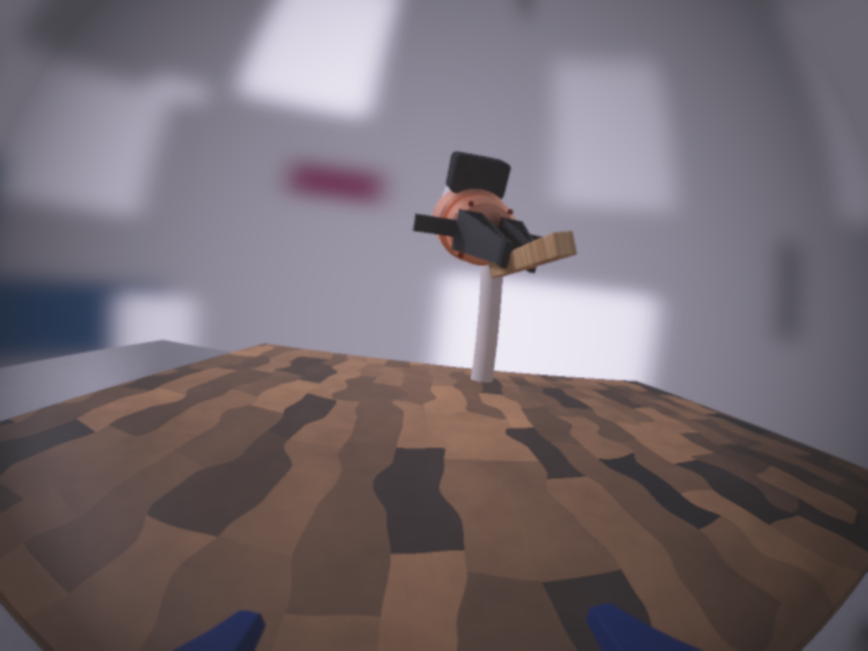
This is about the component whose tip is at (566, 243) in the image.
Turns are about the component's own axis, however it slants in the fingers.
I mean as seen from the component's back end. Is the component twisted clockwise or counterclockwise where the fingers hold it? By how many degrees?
clockwise, 16°
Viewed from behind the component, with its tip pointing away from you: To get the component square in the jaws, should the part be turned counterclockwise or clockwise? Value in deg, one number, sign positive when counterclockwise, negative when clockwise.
16
